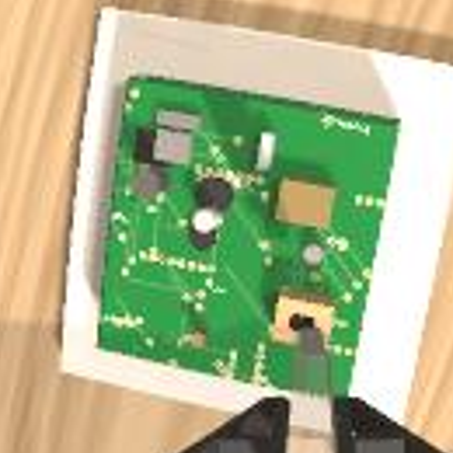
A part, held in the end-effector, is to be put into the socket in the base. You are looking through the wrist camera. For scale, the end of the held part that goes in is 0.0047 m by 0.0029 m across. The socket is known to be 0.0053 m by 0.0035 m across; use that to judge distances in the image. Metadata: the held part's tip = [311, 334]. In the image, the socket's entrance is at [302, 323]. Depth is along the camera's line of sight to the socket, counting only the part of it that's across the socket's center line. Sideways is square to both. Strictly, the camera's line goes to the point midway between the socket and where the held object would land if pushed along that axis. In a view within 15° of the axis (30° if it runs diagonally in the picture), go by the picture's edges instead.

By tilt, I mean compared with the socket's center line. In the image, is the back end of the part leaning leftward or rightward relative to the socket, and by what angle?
Rightward, 7°

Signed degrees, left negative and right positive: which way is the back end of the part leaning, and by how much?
+7°

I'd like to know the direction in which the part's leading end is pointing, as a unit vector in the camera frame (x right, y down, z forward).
[-0.07, -0.20, 0.98]

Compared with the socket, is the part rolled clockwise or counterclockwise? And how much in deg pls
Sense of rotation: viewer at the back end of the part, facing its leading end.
Hard to tell from this view: somewhere between 19° clockwise and 18° counterclockwise. A closer look or another angle would help.

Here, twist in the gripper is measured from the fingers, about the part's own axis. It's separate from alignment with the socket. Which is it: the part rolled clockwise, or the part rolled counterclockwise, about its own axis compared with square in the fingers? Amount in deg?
Unclear from this view: somewhere between 27° clockwise and 11° counterclockwise. A closer look or another angle would help.

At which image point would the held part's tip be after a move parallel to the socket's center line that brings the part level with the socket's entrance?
[316, 322]

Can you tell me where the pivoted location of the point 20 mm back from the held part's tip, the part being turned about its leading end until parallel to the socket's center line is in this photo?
[295, 370]

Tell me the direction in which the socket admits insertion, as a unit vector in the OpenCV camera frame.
[0.06, -0.19, 0.98]

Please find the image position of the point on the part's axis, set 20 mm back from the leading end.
[311, 371]

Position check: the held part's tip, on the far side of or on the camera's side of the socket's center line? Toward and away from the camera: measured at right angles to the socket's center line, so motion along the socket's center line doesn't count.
Camera's side

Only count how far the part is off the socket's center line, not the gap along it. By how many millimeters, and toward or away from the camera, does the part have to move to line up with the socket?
1.5 mm away from the camera.

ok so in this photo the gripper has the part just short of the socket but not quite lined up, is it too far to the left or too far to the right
too far to the right
